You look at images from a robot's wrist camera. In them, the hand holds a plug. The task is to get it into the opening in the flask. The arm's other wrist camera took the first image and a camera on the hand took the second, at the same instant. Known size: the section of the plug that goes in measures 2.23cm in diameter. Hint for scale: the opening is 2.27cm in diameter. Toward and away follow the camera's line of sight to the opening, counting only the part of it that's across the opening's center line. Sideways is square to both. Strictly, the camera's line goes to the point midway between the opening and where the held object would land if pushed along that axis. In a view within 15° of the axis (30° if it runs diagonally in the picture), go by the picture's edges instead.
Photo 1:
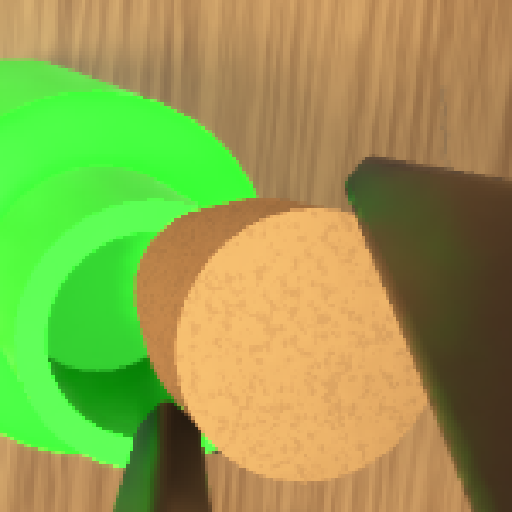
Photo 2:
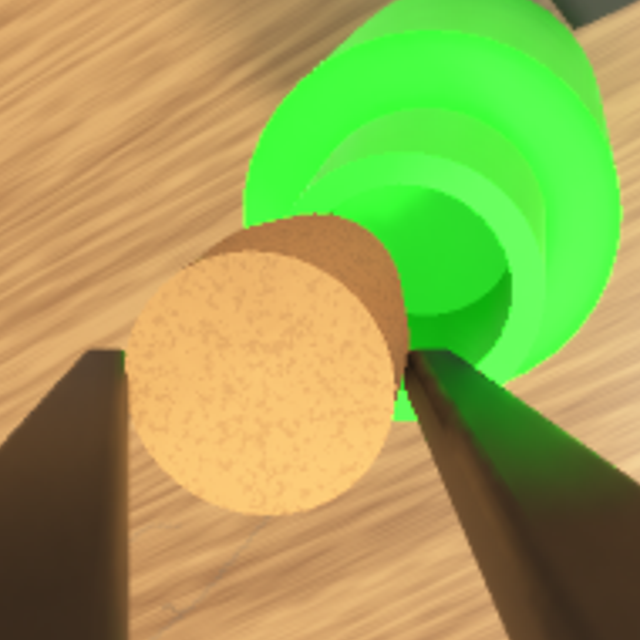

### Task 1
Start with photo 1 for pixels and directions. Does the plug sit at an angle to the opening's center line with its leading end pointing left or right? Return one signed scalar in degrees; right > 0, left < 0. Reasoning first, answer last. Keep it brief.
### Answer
Leading end at (215, 289)
30 mm back along its center line: (303, 341)
If it were straight, that would be at (296, 352)
The difference has a component of 6.9 px right
At about 11.2 px/mm, that's 6.9 / 11.2 = 0.6 mm
Its back end leans asin(0.6 / 30) = 1° that way, so its leading end points left
=> -1
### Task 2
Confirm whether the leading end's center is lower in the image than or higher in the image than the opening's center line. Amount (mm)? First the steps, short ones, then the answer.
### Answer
Leading end at (215, 289), opening at (150, 336)
Gap along the axis ≈ 6.7 mm
Pushed straight in, it lands at (200, 278)
Its miss has a component of 56.3 px up in the image
Scale that way ≈ 9.16 px/mm
Offset = 56.3 / 9.16 = 6.1 mm
=> Higher, 6.1 mm
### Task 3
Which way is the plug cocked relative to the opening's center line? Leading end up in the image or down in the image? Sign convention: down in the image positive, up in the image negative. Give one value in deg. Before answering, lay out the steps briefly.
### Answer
Leading end at (215, 289)
30 mm back along its center line: (303, 341)
If it were straight, that would be at (296, 352)
The difference has a component of 10.1 px up in the image
At about 11.34 px/mm, that's 10.1 / 11.34 = 0.9 mm
Its back end leans asin(0.9 / 30) = 2° that way, so its leading end points down in the image
=> 2
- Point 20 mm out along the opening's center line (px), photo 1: (191, 379)
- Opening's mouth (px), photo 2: (403, 289)
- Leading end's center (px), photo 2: (318, 294)
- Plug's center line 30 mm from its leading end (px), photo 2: (261, 378)
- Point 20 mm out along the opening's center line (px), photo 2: (386, 340)
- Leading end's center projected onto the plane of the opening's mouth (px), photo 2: (326, 278)
